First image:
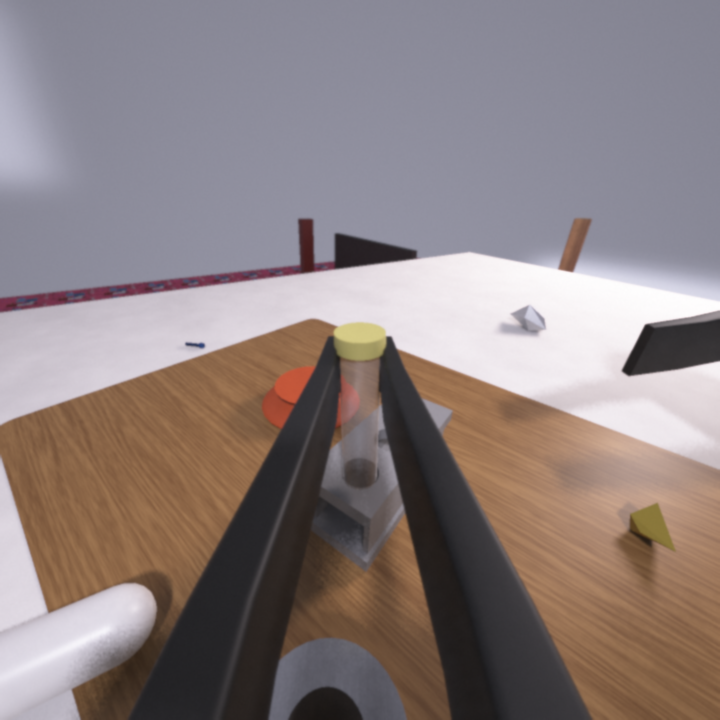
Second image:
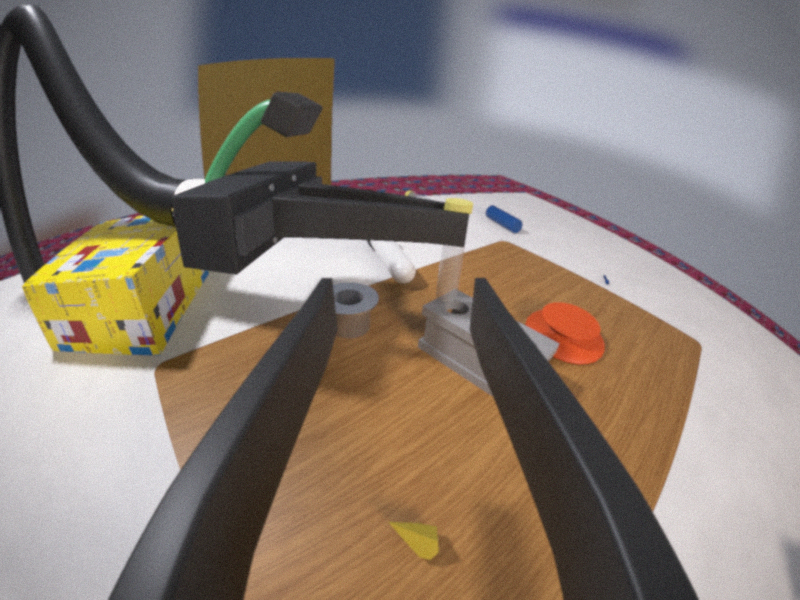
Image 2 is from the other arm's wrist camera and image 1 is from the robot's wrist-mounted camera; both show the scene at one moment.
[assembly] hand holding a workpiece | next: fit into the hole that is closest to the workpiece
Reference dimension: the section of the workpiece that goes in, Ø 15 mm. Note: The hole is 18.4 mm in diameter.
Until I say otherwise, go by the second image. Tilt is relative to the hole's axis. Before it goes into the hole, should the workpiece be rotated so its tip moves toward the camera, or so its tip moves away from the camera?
It should be rotated so its tip moves away from the camera.
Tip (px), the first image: (359,477)
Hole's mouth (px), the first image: (360,472)
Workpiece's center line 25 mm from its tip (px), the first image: (359,434)
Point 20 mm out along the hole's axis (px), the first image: (361,440)
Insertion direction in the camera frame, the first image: [-0.04, 0.88, 0.47]
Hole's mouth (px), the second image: (456,307)
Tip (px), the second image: (445,297)
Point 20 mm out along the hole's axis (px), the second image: (461,283)
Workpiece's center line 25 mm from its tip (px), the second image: (450,266)
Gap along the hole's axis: 6.5 mm
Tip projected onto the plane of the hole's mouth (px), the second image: (444,305)
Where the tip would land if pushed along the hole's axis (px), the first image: (359,487)
